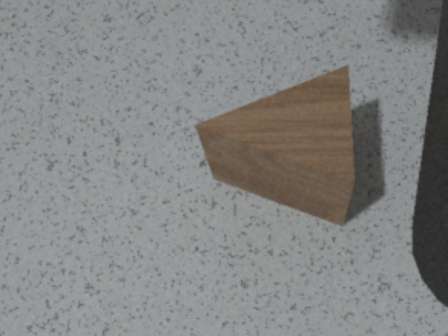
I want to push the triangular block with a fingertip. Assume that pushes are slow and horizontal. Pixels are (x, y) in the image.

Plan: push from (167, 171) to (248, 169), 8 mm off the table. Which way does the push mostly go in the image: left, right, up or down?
right

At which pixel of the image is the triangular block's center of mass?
(298, 153)

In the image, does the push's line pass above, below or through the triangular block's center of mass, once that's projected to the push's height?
Through it

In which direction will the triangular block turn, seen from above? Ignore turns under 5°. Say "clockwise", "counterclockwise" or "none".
none
